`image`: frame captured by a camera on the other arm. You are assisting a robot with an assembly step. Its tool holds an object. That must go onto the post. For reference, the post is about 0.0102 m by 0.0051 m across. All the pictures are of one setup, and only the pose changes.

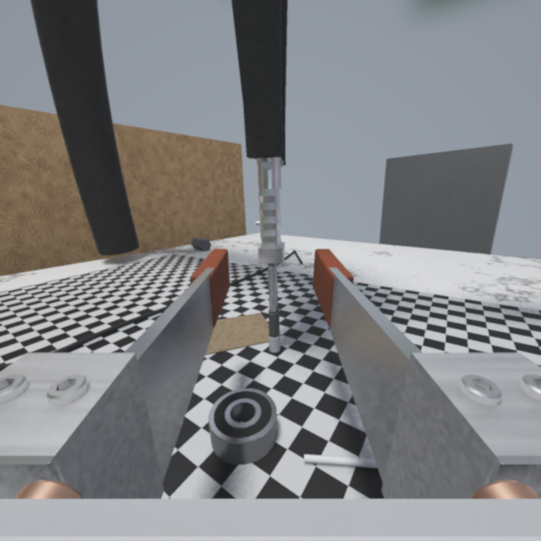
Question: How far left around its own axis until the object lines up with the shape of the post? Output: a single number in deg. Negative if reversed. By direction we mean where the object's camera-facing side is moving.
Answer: 0

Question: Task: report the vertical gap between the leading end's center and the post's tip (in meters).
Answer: 0.0020 m

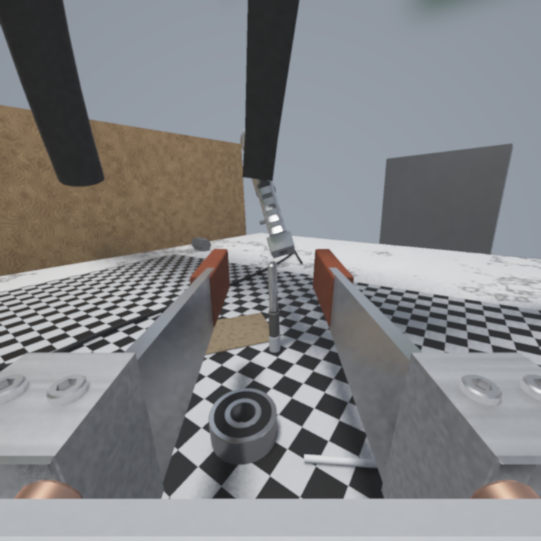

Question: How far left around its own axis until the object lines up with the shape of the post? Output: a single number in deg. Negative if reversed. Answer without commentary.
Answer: +3

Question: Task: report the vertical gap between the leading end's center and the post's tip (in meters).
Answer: 0.0062 m

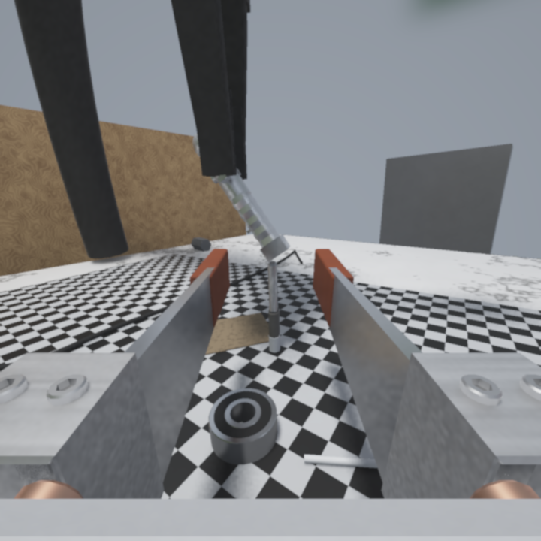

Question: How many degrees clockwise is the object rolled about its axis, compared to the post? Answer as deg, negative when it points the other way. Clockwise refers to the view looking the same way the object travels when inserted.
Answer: 0

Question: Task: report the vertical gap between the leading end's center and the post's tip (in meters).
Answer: 0.0049 m
